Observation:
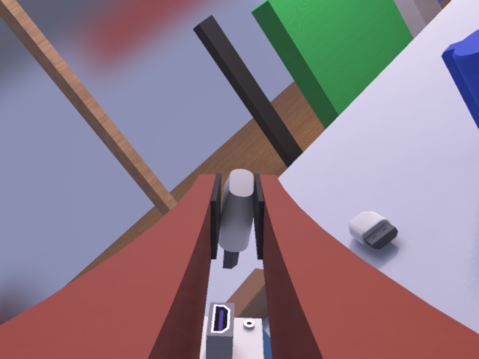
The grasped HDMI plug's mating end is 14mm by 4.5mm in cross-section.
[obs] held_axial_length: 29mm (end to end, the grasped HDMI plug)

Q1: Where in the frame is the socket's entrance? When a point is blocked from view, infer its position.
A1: [221, 318]
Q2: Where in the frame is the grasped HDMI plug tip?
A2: [230, 252]
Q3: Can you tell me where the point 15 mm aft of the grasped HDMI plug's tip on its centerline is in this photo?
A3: [236, 218]
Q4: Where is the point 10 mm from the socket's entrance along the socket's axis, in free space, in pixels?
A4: [221, 295]
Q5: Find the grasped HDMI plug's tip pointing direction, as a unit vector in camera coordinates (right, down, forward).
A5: [-0.12, 0.78, 0.62]
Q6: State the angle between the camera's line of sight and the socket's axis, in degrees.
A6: 52
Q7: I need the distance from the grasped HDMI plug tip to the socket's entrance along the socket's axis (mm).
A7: 33
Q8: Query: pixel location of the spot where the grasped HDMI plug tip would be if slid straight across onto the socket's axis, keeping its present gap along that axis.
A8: [223, 239]
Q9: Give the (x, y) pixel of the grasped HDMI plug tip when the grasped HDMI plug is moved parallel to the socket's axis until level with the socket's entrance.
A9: [227, 335]
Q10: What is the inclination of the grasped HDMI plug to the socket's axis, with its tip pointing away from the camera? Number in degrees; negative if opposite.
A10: 18
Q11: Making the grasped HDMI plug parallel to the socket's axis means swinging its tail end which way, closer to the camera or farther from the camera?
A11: farther
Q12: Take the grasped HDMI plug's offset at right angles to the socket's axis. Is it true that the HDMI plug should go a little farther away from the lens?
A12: Yes
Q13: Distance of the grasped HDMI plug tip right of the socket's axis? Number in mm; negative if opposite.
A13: 3
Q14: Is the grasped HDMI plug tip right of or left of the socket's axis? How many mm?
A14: 3 mm right
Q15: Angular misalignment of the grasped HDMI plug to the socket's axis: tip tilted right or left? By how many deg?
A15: 4° left
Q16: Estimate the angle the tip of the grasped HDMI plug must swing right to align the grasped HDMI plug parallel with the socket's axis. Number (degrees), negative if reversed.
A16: 4
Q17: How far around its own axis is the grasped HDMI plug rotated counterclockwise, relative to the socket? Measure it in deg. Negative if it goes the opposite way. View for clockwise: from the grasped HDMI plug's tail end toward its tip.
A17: 1
